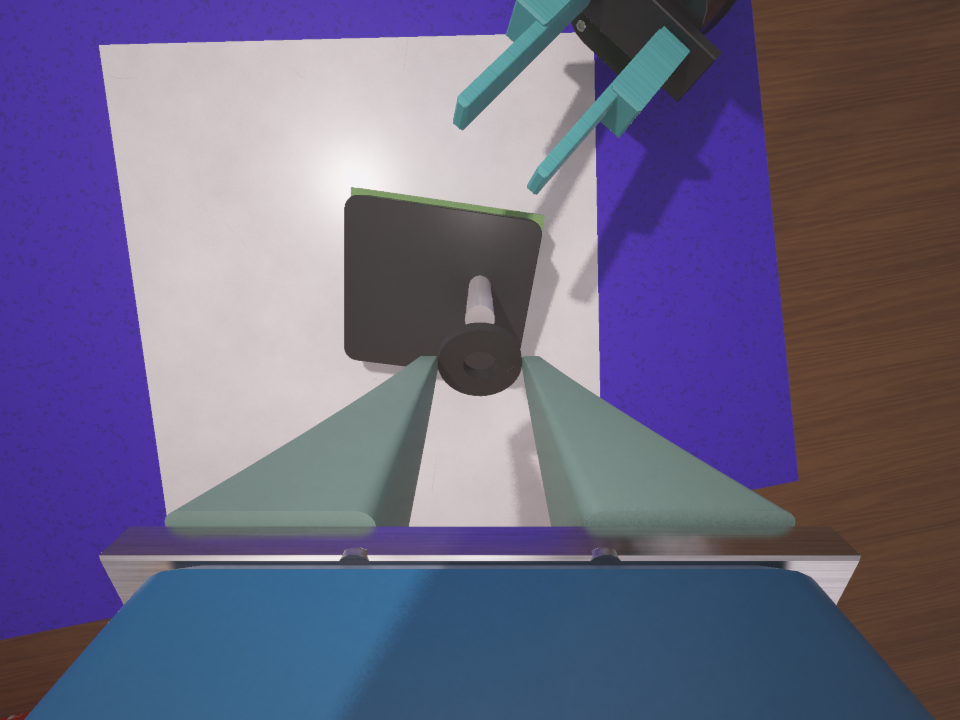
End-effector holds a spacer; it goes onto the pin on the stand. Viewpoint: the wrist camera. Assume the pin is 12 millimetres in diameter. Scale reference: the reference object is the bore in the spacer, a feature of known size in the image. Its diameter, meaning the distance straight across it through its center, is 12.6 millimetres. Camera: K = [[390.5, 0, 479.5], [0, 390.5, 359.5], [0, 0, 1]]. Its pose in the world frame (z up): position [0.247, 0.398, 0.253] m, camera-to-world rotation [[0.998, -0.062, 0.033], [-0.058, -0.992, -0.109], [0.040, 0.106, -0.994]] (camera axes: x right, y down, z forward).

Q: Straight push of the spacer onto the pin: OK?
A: No. Tilt the spacer's rear end 15° to the near side, pivoting on its leading end. Move the spacer 9.9 mm to the near side. Then guide it straight on.
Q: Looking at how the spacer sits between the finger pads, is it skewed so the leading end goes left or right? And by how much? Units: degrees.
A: 0°
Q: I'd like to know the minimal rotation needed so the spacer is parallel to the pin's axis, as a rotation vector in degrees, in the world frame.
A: [-15, 0, -1]
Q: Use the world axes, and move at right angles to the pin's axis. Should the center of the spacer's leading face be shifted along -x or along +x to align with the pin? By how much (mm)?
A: +x, 0.4 mm
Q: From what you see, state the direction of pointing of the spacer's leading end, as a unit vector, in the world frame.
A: [0.06, 0.52, -0.85]
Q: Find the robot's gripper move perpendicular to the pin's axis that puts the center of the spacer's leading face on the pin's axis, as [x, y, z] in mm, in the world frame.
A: [0.4, 9.4, 2.9]
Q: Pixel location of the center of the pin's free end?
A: (479, 319)
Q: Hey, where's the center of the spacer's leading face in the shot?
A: (479, 356)
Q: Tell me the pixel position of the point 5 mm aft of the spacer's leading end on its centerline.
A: (480, 364)
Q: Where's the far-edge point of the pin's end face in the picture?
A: (479, 333)
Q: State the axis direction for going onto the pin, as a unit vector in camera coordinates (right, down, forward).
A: [0.00, -0.39, 0.92]
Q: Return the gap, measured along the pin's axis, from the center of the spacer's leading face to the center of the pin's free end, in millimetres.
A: 14.9 mm
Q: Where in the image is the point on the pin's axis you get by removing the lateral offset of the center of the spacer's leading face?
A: (479, 331)
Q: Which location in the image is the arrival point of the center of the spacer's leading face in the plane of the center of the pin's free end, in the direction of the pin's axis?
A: (479, 342)
